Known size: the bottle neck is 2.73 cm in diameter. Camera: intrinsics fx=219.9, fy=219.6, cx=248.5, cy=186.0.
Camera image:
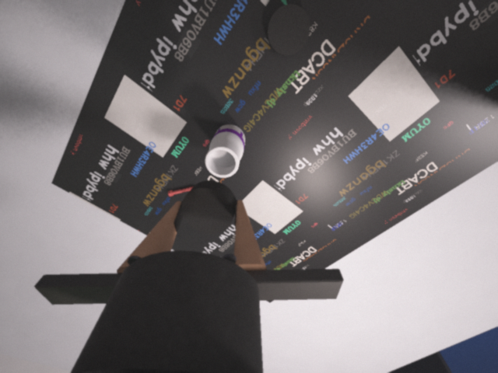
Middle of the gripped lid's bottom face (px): x=212, y=202
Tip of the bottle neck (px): x=221, y=163
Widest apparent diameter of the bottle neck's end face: 33 px
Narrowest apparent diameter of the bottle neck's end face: 29 px
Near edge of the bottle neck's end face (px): x=226, y=148
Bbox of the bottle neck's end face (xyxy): [205, 147, 238, 177]
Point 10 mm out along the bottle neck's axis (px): x=219, y=168
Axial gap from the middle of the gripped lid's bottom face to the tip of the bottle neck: 45.5 mm
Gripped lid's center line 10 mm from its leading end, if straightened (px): x=209, y=212

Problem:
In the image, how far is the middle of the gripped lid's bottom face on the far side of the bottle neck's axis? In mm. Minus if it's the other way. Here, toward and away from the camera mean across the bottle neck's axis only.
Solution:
6.5

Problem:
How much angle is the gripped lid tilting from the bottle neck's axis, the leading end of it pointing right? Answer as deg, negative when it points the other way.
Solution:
7

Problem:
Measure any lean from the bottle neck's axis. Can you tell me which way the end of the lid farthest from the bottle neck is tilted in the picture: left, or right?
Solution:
Left

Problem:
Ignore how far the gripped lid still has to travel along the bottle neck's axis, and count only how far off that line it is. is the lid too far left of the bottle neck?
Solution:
no

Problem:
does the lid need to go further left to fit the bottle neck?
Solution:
yes

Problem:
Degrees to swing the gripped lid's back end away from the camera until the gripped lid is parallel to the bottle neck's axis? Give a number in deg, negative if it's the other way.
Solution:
4

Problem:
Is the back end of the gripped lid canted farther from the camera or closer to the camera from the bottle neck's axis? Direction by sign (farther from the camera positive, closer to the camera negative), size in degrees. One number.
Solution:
-4
